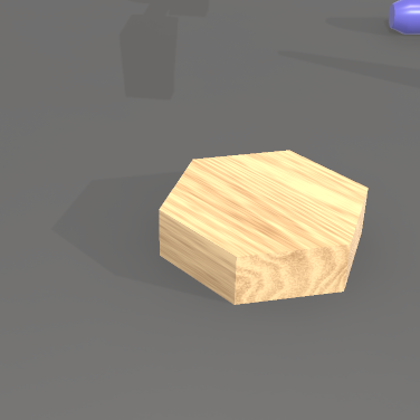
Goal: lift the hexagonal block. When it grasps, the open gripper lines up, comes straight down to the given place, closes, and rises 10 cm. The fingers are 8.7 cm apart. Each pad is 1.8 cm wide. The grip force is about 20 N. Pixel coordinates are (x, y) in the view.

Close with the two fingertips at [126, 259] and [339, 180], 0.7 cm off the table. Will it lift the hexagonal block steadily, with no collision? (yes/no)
yes
